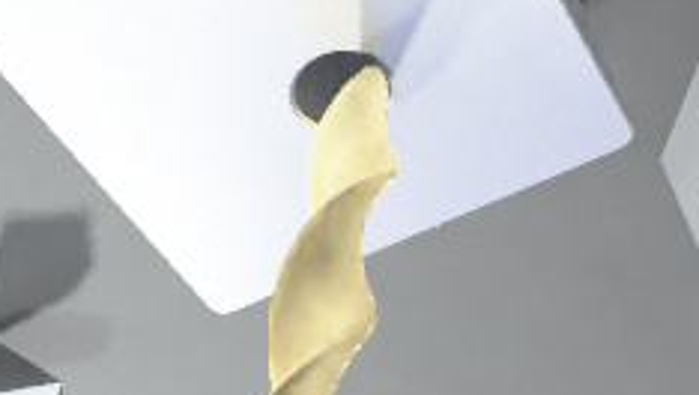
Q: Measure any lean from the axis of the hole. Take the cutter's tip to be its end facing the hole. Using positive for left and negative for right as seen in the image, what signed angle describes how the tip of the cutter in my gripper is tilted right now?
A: -11°
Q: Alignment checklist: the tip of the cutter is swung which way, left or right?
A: right
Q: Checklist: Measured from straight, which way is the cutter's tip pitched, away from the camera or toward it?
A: The tip is pitched 9° away from the camera.
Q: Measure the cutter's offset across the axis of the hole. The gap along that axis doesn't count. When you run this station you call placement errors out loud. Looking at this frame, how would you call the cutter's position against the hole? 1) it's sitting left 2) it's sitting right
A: 2
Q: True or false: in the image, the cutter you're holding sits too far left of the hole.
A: False
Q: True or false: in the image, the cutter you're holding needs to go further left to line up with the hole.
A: True
